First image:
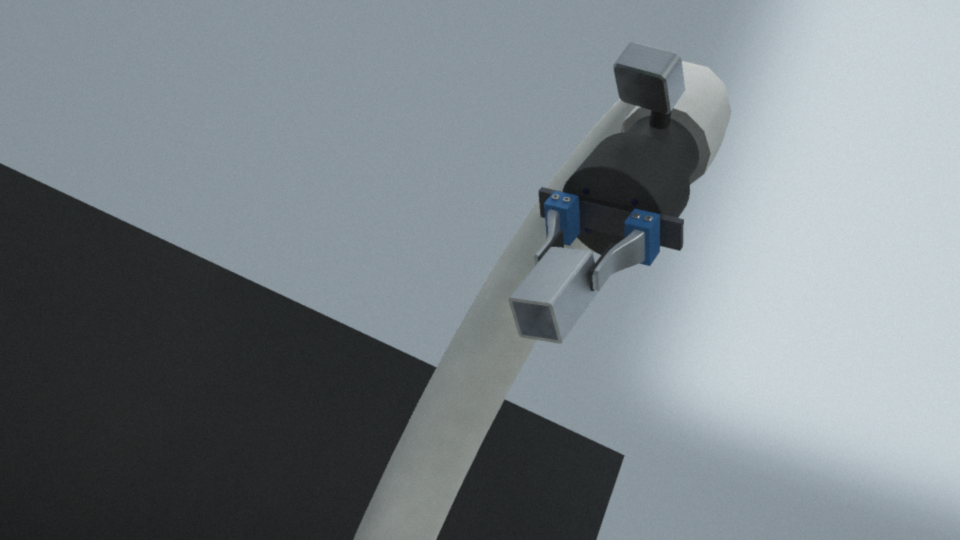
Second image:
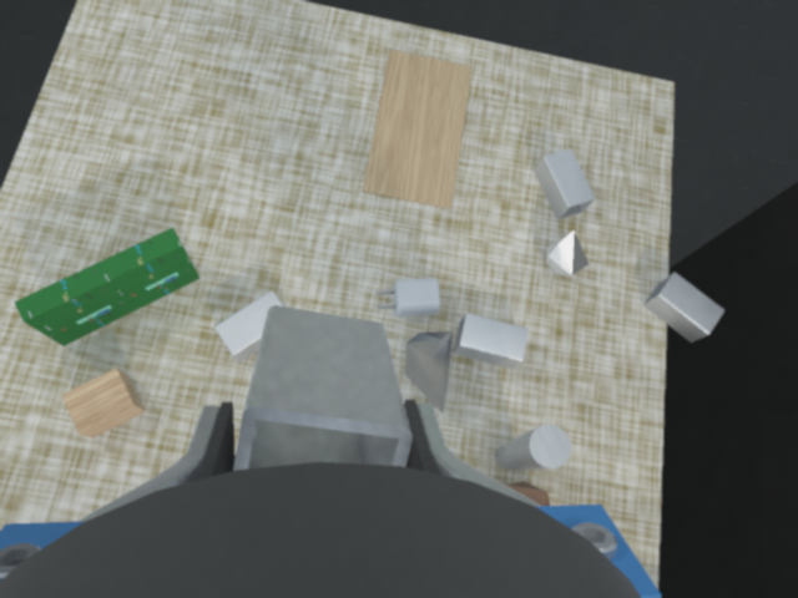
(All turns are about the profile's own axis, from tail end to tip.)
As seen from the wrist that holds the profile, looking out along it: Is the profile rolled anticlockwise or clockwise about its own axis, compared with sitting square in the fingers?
Clockwise
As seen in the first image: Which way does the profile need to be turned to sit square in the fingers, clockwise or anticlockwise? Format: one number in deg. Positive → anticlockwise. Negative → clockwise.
-10
